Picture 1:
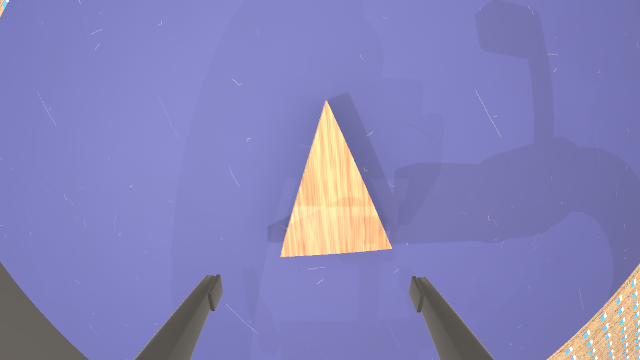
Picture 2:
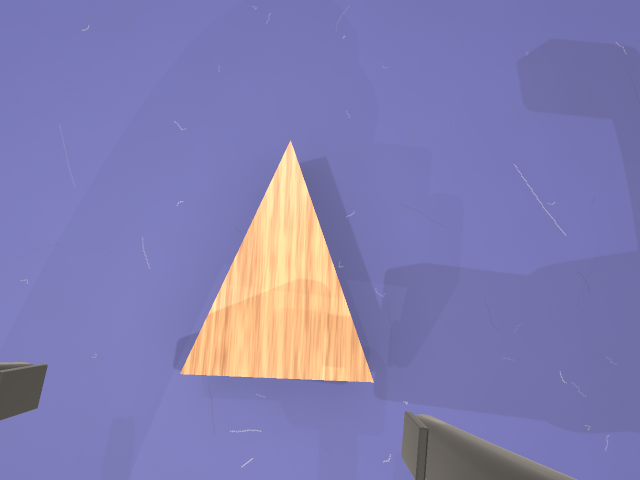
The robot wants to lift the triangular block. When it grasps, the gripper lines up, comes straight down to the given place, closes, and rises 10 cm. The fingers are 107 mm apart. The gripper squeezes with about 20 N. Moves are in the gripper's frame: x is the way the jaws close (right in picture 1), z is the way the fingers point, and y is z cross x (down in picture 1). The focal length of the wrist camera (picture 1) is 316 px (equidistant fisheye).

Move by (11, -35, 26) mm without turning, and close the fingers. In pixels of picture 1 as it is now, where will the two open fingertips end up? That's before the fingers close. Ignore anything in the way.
(244, 211) and (422, 212)

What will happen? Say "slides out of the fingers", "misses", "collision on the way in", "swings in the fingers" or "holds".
misses

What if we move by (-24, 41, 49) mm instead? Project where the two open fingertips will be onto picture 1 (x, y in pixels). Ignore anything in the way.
(215, 290) and (355, 295)

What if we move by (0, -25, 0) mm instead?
(216, 244) and (416, 246)

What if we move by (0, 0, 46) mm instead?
(239, 247) and (393, 249)

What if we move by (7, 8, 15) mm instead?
(240, 282) and (412, 282)
